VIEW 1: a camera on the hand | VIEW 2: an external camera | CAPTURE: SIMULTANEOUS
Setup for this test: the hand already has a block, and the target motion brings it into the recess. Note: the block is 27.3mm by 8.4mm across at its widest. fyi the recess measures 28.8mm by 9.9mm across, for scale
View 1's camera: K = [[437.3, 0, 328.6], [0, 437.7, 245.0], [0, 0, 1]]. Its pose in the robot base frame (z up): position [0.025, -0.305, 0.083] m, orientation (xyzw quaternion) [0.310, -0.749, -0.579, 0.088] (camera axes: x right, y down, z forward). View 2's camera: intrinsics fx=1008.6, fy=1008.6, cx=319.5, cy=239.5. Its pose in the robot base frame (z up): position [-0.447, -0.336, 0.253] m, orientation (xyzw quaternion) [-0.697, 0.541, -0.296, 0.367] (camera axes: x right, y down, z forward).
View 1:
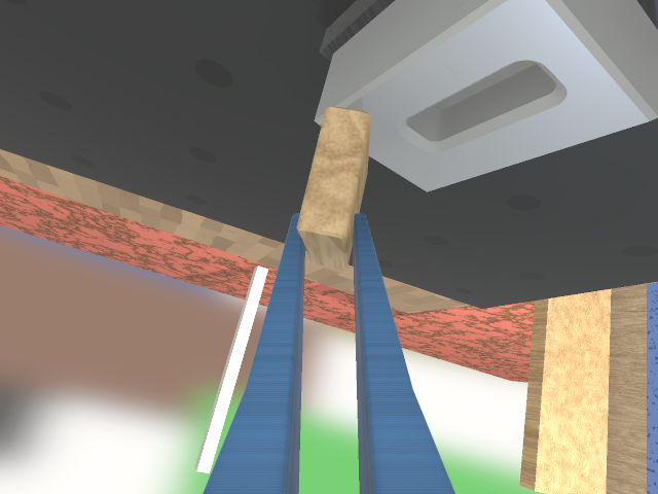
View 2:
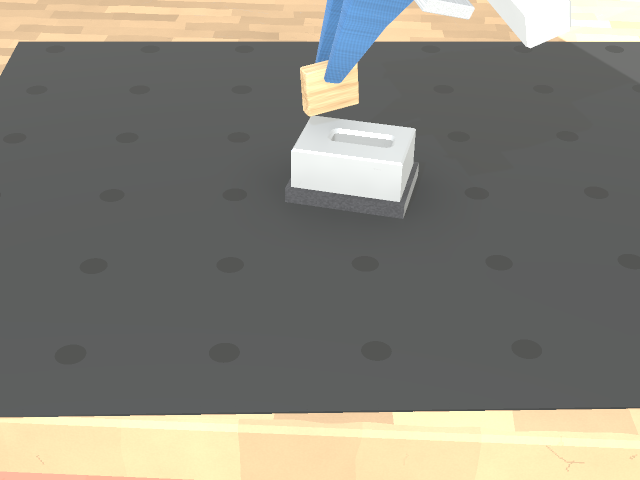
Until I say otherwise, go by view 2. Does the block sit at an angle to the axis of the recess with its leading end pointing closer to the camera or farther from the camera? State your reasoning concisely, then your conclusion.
If it were straight, the block would be seen about 64° from end-on
It's seen about 61° from end-on
Its back end leans 64 - 61 = 3° closer to the camera, so its leading end points farther from the camera
=> farther
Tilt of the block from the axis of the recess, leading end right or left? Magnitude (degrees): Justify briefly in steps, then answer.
Leading end at (331, 107)
10 mm back along its center line: (330, 88)
If it were straight, that would be at (331, 88)
The difference has a component of 1.5 px left
At about 2.08 px/mm, that's 1.5 / 2.08 = 0.7 mm
Its back end leans asin(0.7 / 10) = 4° that way, so its leading end points right
=> 4 degrees right
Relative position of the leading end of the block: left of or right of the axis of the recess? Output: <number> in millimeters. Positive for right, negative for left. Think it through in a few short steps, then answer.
Leading end at (331, 107), recess at (361, 137)
Gap along the axis ≈ 7.3 mm
Pushed straight in, it lands at (330, 120)
Its miss has a component of 31.6 px left
Scale that way ≈ 2.07 px/mm
Offset = 31.6 / 2.07 = 15.3 mm
=> -15.3
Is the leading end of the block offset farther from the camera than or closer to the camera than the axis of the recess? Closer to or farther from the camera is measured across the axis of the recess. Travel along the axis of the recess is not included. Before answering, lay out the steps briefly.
View 2: leading end at (331, 107), recess at (361, 137)
View 1: leading end at (349, 144), recess at (471, 114)
Let g be the gap along the axis, d the offset away from view 2's camera, and s the offset to the right in view 2
s ≈ -15.3 mm
In view 2 it looks 14.3 mm out along the axis: 0.88 g + 0.47 d + 0.01 s = 14.3
In view 1 it looks -22.9 mm across the axis (right is positive): -0.81 d + 0.58 s = -22.9
Solving: g = 7.2 mm, d = 17.3 mm
=> farther
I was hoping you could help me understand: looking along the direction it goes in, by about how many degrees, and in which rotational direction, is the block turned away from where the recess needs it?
38° counterclockwise
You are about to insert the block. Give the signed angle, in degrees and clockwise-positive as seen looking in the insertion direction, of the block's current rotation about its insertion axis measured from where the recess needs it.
-38°
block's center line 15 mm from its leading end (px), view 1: (333, 212)
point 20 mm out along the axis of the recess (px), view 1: (457, 208)
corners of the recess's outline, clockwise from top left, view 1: (400, 128), (527, 63), (561, 96), (431, 150)
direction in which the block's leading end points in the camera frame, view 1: [0.21, -0.95, 0.23]
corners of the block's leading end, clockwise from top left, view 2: (303, 110), (352, 97), (358, 103), (309, 116)
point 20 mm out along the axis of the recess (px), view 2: (363, 99)
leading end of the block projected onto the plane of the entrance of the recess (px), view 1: (356, 114)
